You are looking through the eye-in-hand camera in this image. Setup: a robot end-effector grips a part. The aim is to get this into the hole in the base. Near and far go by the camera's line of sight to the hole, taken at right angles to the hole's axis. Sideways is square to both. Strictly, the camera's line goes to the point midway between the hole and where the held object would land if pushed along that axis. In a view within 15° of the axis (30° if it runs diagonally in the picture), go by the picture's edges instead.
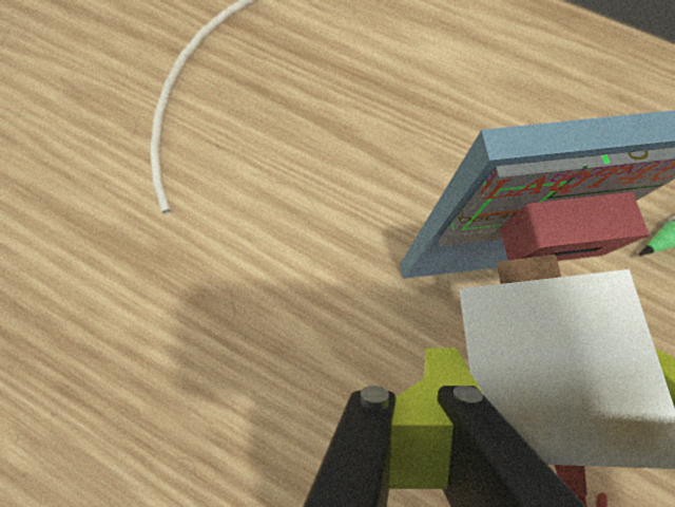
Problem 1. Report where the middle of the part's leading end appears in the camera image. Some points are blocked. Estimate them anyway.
[525, 260]
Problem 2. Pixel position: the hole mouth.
[574, 252]
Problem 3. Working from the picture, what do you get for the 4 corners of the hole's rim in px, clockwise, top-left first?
[545, 257], [552, 252], [604, 246], [595, 251]
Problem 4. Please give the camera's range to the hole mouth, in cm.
10.8 cm
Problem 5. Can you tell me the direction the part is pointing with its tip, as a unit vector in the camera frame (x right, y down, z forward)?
[0.00, -0.92, 0.40]
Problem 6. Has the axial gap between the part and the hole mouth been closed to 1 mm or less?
yes
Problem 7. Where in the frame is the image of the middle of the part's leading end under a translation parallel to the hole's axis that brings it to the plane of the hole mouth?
[524, 257]
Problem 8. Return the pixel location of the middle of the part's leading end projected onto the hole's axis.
[575, 255]
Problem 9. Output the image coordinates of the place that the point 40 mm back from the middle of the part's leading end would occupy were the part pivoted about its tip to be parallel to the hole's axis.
[577, 445]
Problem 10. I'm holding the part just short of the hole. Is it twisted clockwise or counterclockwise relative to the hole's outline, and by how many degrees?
Counterclockwise, 22 degrees.
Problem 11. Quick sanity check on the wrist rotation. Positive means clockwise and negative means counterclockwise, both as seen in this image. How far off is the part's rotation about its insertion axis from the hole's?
-22°
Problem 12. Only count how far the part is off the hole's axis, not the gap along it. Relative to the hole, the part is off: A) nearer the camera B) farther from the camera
A
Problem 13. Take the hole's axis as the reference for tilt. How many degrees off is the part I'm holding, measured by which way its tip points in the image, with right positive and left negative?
3°
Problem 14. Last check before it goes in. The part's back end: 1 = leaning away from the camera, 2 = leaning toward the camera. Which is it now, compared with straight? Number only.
2
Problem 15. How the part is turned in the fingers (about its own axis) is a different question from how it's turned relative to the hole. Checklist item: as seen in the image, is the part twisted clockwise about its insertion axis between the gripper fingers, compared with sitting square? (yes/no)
No
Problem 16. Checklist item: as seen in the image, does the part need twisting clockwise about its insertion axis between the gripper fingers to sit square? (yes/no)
Yes
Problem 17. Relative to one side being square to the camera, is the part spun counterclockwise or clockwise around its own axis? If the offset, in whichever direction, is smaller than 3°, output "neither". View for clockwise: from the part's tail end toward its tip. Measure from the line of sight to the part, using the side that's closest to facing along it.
clockwise
